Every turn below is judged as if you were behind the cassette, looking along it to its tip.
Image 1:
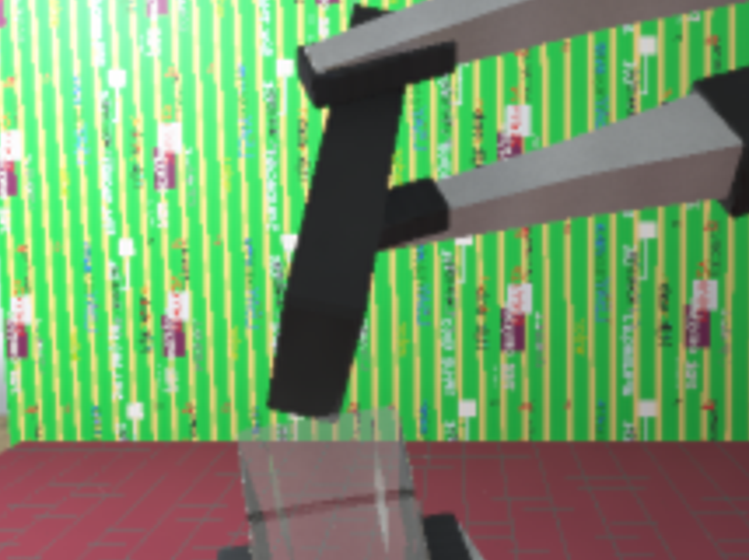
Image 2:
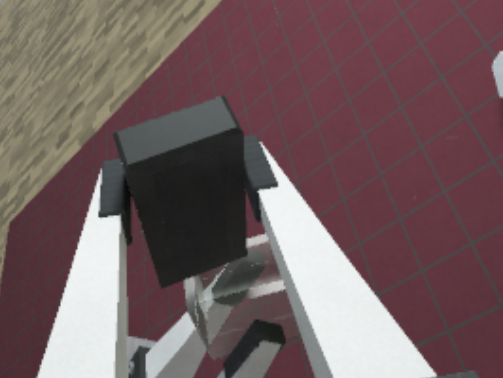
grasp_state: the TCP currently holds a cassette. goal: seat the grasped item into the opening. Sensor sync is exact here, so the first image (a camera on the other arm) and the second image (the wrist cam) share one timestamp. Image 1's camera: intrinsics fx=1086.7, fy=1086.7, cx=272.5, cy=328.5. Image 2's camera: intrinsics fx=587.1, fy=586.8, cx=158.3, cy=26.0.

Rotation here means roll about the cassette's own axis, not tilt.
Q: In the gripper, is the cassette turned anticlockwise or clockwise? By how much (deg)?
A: Anticlockwise, 11 deg
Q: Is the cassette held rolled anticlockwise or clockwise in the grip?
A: Anticlockwise
